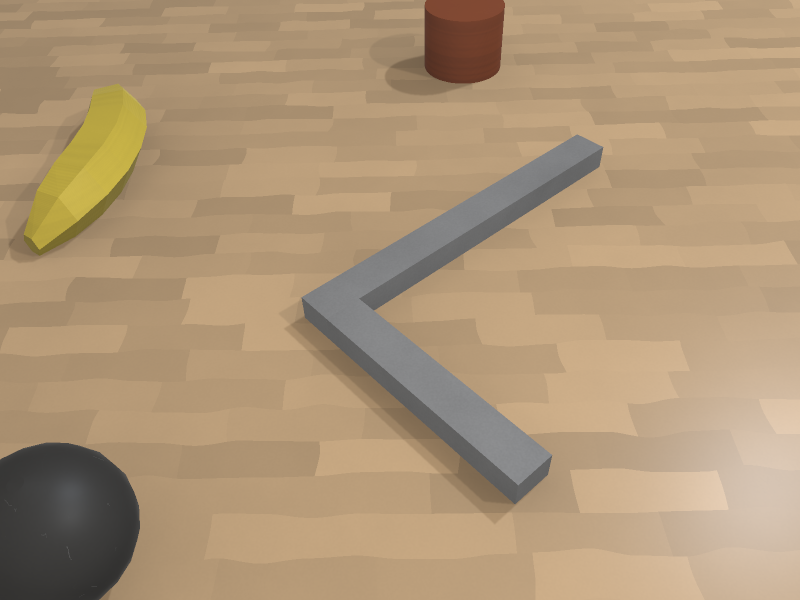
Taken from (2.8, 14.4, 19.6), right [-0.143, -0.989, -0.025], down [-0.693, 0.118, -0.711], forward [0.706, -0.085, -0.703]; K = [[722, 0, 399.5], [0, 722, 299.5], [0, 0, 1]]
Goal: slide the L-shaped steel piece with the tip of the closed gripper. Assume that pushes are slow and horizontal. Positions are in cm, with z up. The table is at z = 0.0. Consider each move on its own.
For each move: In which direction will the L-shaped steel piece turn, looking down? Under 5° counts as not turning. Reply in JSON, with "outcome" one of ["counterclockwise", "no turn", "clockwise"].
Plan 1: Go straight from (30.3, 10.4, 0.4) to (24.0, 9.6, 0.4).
{"outcome": "no turn"}
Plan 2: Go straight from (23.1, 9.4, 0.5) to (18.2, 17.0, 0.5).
{"outcome": "no turn"}
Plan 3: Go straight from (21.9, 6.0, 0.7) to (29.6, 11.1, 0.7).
{"outcome": "counterclockwise"}
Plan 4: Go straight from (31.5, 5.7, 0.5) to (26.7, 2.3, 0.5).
{"outcome": "clockwise"}
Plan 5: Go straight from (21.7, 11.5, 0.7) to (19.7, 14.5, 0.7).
{"outcome": "no turn"}
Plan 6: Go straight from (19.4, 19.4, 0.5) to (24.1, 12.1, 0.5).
{"outcome": "clockwise"}
